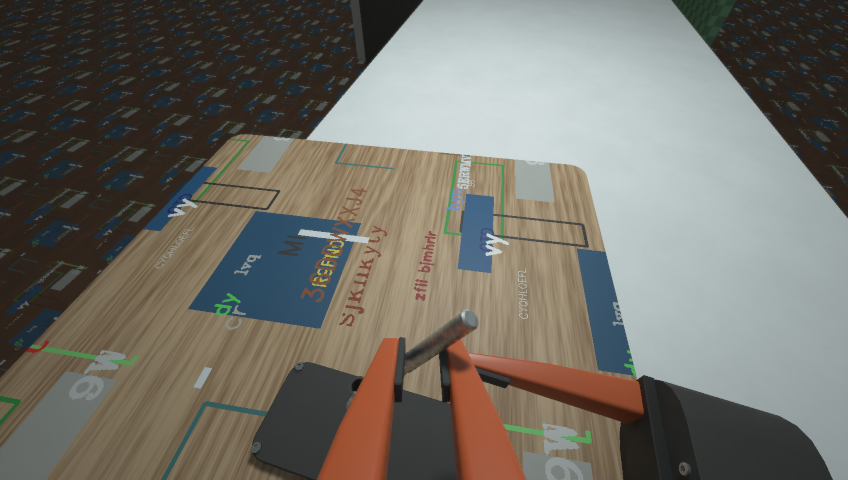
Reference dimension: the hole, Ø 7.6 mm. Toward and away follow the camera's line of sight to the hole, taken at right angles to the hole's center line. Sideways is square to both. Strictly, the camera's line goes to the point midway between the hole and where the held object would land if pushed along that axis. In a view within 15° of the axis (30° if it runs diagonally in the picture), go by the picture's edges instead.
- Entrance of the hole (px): (358, 386)
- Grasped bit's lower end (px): (350, 402)
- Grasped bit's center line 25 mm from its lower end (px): (374, 386)
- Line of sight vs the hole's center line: 22 degrees
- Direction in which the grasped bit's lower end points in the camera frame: [-0.56, 0.58, 0.59]
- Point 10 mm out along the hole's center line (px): (356, 378)
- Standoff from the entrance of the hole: 2.6 mm
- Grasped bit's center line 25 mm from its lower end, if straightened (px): (342, 384)
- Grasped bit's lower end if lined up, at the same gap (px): (358, 384)
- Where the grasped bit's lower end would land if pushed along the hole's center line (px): (351, 404)
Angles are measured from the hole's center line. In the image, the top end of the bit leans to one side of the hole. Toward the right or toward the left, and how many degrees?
Toward the right, 30°
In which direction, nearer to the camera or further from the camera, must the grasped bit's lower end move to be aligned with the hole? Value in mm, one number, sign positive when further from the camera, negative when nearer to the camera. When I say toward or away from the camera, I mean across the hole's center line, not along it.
6.8
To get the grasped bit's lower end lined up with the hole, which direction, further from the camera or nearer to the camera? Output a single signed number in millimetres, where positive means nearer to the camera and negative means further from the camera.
-6.8
